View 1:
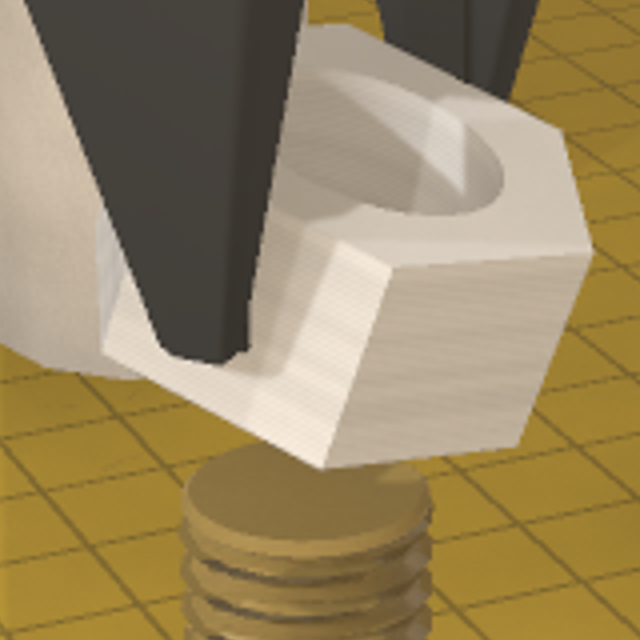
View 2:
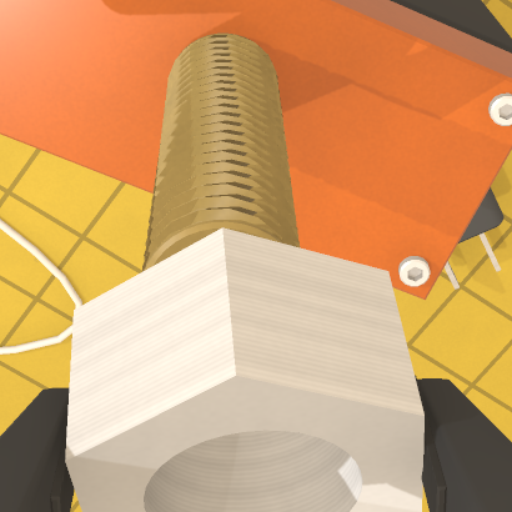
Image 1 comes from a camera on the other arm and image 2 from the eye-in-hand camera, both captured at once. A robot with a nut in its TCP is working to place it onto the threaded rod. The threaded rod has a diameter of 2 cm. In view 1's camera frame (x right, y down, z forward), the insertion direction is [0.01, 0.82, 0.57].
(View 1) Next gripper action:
Tilt the nut's back end 17° left and 6° away from the camera, pivoting on its leading end. Move the nut 0.0022 m towards the camera. Then push it straight on.
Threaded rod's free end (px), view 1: [305, 487]
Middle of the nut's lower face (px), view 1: [302, 338]
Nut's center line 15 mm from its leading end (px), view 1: [362, 163]
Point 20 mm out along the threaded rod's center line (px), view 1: [303, 240]
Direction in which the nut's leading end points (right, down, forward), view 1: [-0.29, 0.72, 0.63]
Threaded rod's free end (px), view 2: [222, 297]
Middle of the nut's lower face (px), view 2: [239, 345]
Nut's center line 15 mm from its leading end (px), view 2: [251, 475]
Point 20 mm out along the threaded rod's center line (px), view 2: [221, 408]
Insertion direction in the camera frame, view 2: [-0.02, -0.32, 0.95]
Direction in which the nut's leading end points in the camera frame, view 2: [-0.08, -0.60, 0.80]
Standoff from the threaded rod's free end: 0.0113 m
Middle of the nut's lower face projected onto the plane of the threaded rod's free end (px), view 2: [238, 287]
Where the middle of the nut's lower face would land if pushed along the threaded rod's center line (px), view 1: [303, 475]
